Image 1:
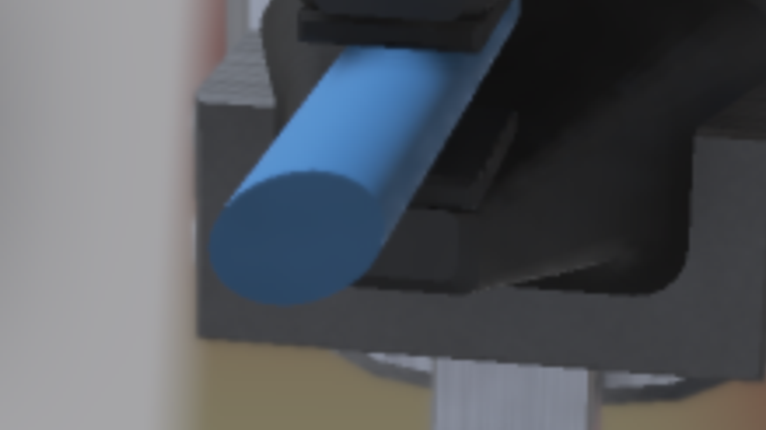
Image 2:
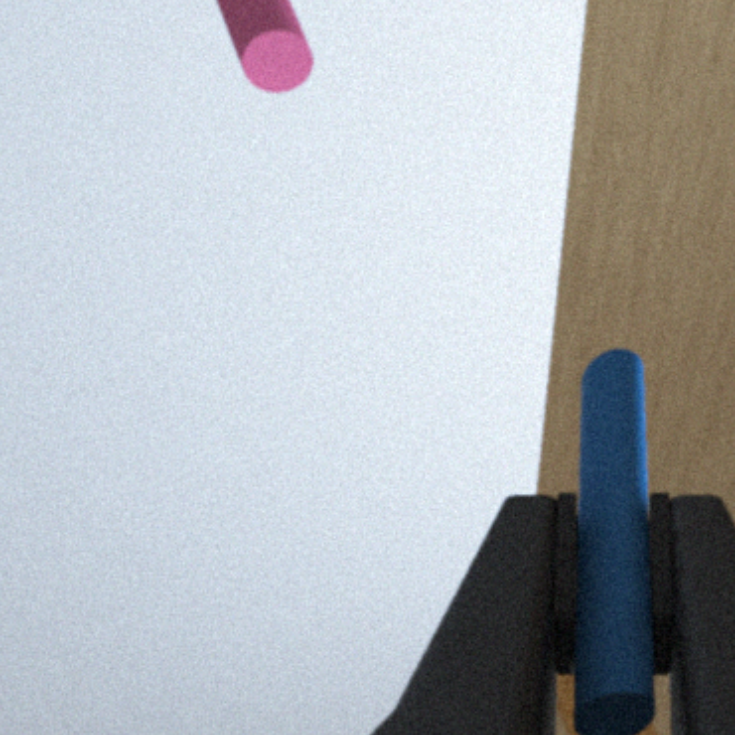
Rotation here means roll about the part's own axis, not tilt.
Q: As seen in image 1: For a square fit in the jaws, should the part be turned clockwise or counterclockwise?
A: clockwise
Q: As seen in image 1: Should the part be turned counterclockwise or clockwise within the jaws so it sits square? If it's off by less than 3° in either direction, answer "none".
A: clockwise
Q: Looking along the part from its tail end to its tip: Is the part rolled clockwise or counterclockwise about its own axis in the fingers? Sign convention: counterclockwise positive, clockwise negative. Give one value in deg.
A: -24
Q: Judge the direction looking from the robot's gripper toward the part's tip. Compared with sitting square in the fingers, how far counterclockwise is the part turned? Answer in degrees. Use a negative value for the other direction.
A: -24
